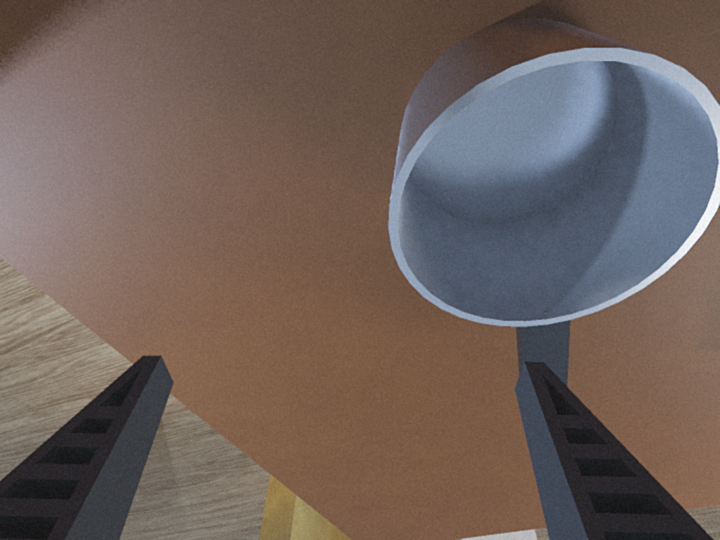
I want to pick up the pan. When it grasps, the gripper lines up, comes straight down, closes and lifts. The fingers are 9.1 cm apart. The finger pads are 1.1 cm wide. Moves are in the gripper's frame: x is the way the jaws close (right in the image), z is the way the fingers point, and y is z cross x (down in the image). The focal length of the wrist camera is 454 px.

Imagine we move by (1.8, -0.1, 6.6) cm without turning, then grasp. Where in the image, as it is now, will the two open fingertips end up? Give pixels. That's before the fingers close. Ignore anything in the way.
(277, 223) and (527, 225)

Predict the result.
The fingers miss it, and close on air.

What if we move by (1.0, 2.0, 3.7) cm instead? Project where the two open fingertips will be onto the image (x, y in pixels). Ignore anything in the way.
(247, 317) and (509, 321)

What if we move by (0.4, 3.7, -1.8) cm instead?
(197, 500) and (520, 509)

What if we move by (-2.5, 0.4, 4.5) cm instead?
(144, 268) and (410, 271)

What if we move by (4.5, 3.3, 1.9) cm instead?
(348, 385) and (622, 390)

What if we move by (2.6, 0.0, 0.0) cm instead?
(265, 371) and (621, 377)

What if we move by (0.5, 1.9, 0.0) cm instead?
(205, 410) and (523, 417)

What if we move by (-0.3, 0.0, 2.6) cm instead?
(189, 299) and (490, 303)

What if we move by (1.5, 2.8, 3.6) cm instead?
(266, 336) and (520, 340)
